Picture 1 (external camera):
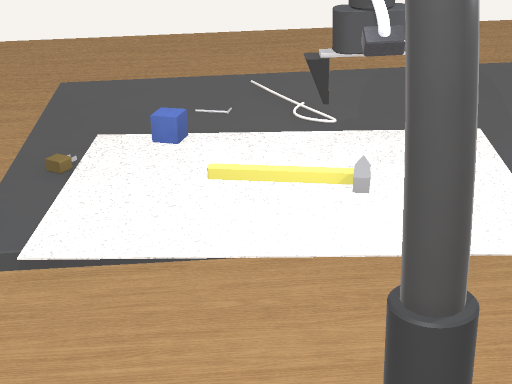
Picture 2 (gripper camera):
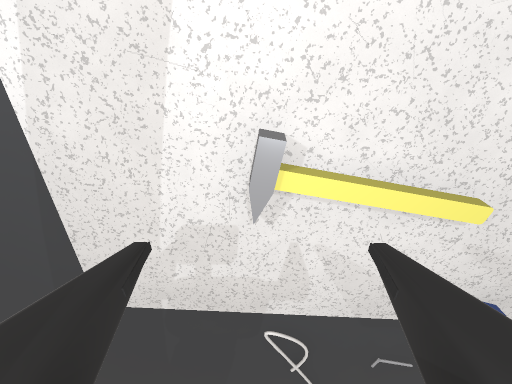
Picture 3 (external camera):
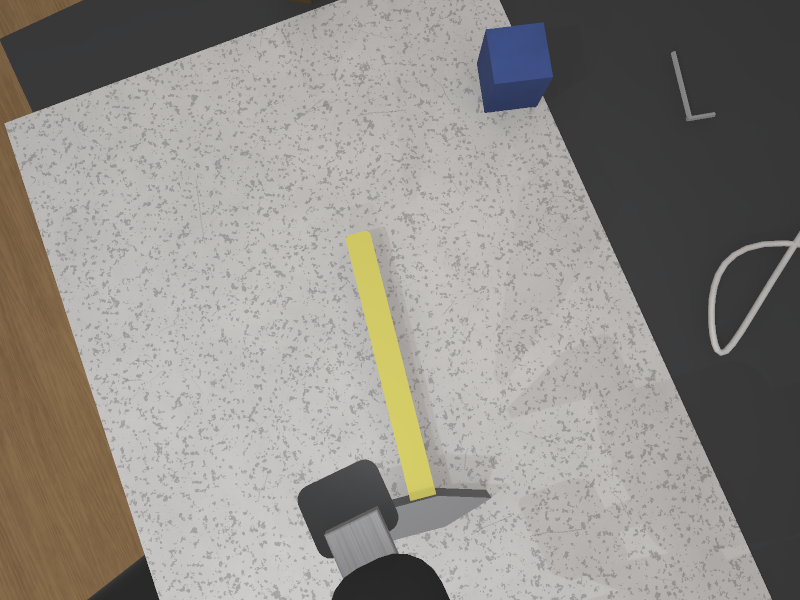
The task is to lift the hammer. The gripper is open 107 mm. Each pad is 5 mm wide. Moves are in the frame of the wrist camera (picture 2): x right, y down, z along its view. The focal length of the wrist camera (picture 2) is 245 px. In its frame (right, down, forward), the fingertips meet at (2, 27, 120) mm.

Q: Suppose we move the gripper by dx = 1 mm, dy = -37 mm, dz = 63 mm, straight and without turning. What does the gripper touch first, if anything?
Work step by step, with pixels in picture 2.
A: Path of the gripper's tip: (259, 246) to (259, 178)
Height above the table: 122 mm to 48 mm
Nothing is in the way.
Answer: Nothing
